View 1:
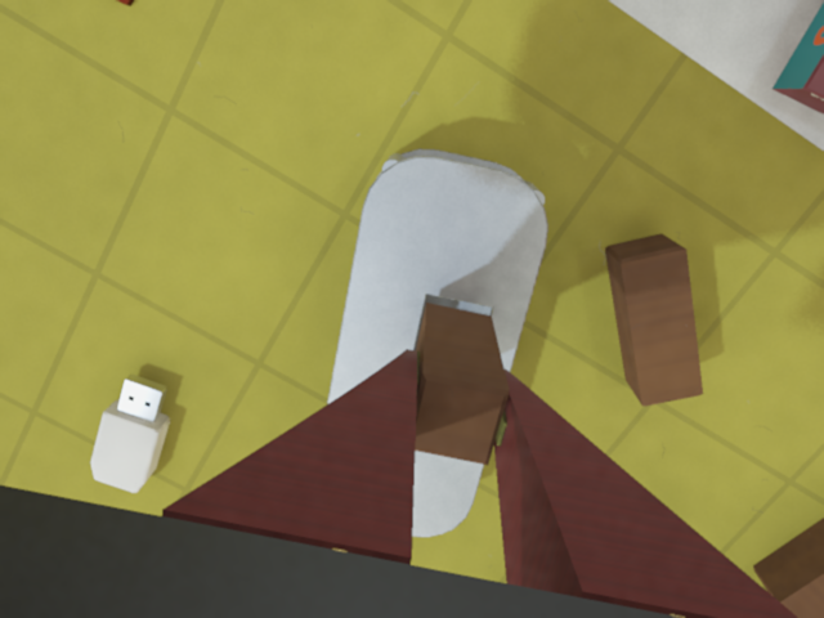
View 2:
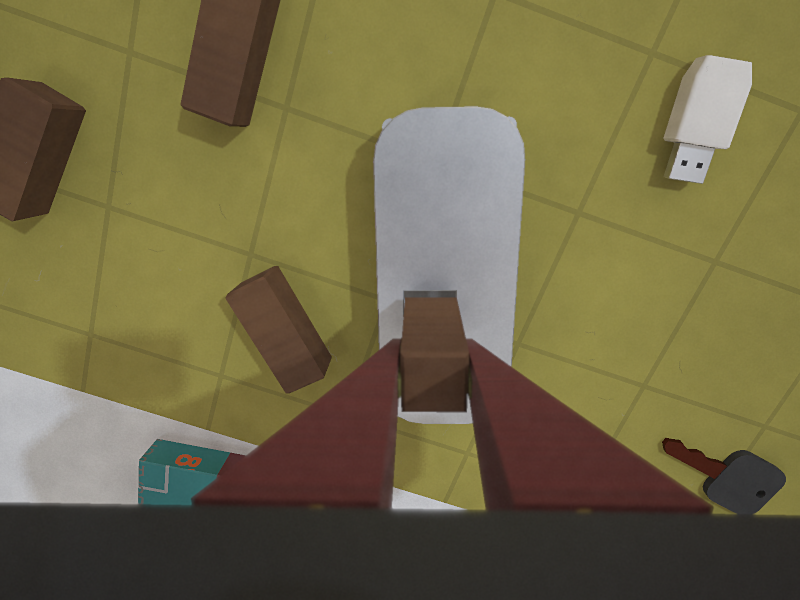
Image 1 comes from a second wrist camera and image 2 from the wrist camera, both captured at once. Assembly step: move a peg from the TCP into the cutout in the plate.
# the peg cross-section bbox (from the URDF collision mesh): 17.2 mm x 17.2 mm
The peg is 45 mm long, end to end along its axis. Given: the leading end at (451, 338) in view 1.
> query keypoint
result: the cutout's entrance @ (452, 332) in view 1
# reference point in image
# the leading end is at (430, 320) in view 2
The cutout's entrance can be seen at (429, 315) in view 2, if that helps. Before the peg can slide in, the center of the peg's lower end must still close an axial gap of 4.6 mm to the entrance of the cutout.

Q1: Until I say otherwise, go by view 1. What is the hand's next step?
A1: It's lined up and straight, so guide it straight in.
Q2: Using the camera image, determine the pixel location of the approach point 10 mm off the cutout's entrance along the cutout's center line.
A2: (452, 346)
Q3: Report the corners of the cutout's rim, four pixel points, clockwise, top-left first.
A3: (426, 294), (492, 308), (476, 368), (412, 355)
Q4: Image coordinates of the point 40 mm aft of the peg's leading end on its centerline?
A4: (455, 410)
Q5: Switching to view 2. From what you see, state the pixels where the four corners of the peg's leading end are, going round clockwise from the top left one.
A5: (408, 299), (453, 299), (452, 340), (408, 340)
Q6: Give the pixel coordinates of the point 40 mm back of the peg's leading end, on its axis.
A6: (433, 375)
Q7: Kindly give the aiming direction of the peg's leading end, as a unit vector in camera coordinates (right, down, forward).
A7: [0.04, -0.32, 0.95]
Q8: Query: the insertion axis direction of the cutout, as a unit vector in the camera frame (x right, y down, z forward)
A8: [0.04, -0.32, 0.95]
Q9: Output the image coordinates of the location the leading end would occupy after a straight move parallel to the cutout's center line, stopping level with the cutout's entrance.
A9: (430, 315)
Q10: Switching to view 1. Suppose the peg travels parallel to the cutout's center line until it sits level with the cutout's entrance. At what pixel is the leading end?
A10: (451, 331)
